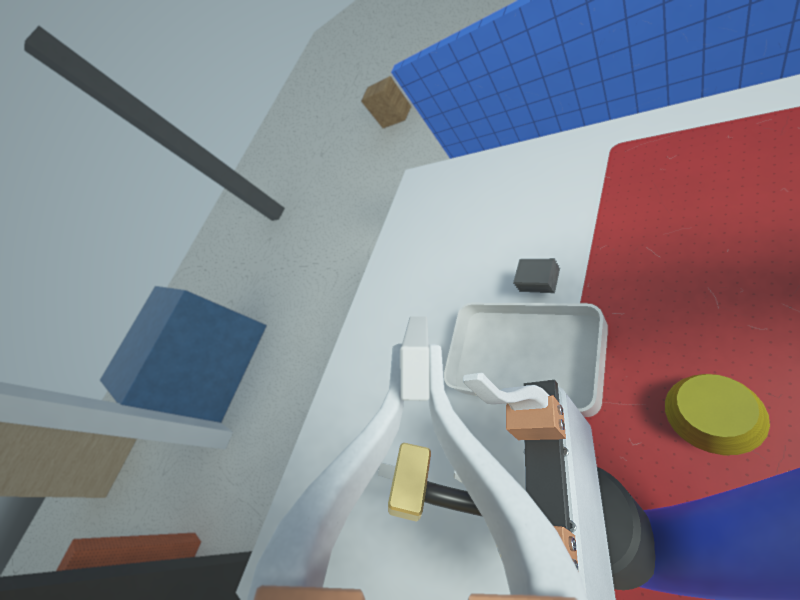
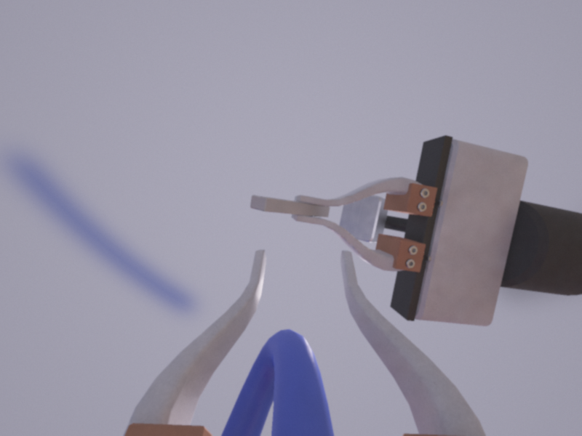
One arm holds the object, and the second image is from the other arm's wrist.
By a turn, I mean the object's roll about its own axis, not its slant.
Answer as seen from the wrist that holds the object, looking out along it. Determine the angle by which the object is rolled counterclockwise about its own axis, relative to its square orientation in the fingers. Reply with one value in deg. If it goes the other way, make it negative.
0.4
